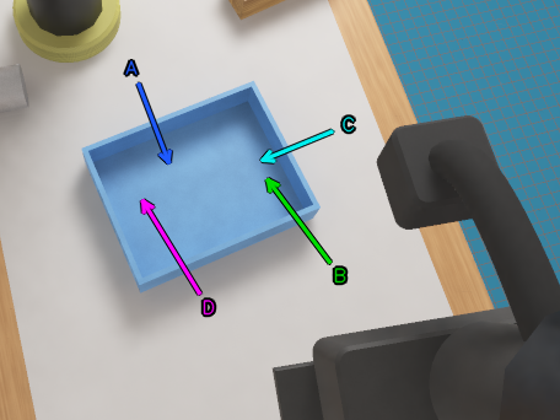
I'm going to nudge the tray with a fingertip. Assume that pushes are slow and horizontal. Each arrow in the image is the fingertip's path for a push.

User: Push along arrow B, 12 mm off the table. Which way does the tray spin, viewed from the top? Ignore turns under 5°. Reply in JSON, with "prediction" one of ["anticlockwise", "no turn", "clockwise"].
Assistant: {"prediction": "anticlockwise"}
